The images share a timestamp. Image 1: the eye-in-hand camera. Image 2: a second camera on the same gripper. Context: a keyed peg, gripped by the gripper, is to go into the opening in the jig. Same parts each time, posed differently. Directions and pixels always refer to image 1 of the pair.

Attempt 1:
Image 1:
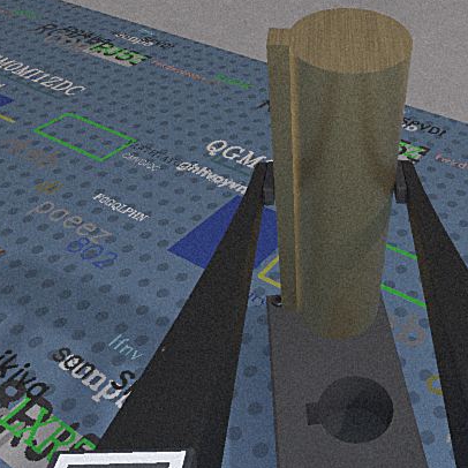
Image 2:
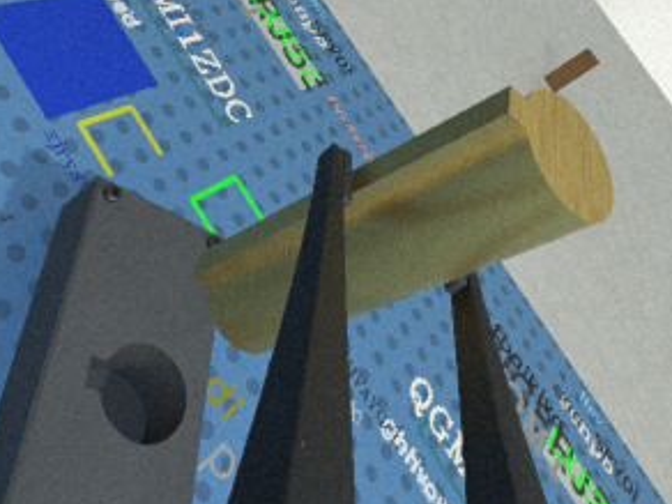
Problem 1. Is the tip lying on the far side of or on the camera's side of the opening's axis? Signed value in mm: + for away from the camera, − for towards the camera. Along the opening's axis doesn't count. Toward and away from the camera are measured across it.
-1

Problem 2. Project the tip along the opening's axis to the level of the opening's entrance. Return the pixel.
x=335, y=409

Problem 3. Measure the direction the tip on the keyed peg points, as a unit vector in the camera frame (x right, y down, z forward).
[-0.04, 0.72, 0.70]

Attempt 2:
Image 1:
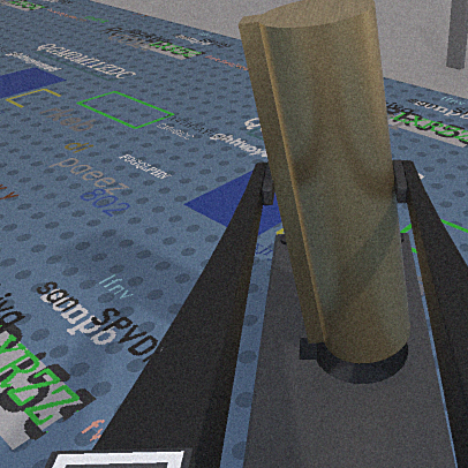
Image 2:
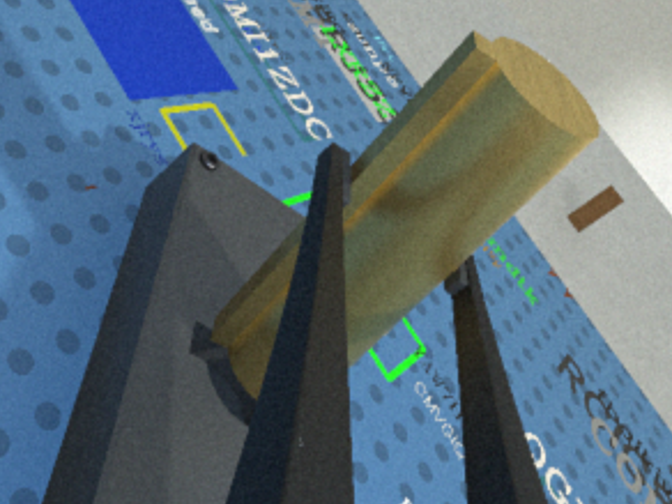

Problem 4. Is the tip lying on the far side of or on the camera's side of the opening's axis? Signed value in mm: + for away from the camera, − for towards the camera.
1

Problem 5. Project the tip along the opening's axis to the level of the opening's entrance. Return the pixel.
x=366, y=344

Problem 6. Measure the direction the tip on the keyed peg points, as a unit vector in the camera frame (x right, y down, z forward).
[0.13, 0.86, 0.49]
